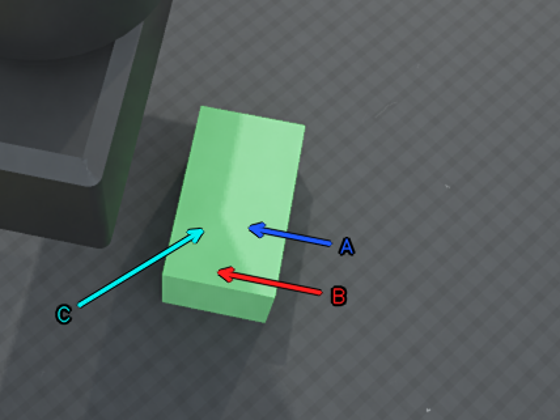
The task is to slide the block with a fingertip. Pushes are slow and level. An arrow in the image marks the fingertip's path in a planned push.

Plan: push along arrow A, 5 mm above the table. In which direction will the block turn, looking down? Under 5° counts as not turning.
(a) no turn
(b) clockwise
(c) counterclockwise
a
